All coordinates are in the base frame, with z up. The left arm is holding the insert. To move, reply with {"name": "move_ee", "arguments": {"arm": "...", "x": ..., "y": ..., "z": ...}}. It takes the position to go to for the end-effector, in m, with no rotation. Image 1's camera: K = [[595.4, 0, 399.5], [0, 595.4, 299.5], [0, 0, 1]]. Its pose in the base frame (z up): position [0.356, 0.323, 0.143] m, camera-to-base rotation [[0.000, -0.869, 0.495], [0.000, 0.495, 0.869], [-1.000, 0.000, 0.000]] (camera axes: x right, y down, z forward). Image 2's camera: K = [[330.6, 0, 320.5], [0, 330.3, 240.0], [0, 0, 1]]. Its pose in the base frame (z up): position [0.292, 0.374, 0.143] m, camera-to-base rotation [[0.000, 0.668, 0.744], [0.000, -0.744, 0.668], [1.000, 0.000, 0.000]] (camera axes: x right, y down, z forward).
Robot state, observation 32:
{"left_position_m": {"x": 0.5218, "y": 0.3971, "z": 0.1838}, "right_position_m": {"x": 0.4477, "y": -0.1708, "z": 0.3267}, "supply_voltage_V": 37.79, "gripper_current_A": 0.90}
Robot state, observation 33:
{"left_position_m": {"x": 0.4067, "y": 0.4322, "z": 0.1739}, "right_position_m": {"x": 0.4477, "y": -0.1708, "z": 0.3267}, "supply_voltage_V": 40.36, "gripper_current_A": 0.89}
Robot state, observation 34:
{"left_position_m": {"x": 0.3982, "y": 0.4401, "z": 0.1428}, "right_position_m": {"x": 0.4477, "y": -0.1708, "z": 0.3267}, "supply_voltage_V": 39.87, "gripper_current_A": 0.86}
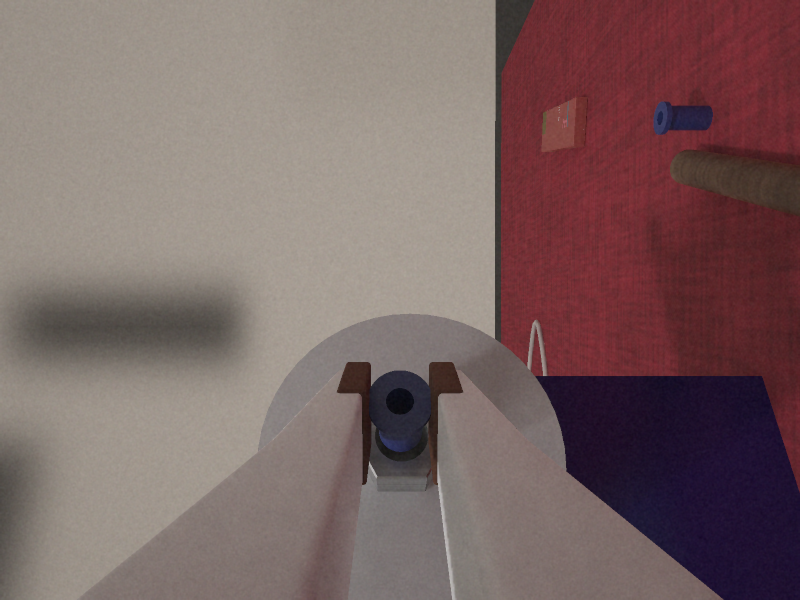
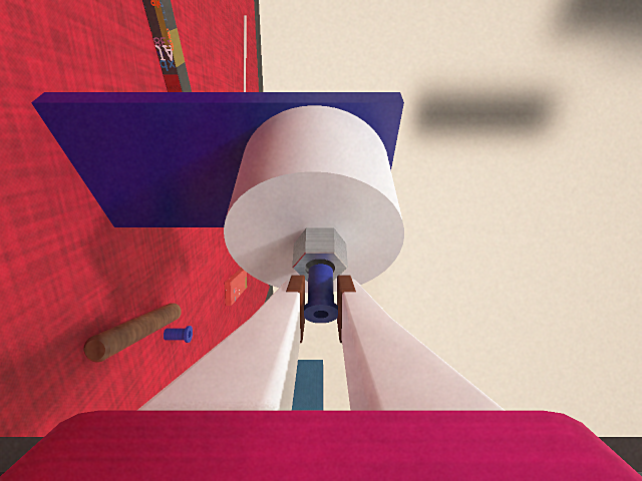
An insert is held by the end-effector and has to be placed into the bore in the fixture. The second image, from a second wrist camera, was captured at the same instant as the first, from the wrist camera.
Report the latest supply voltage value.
39.87 V
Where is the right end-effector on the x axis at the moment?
0.4477 m
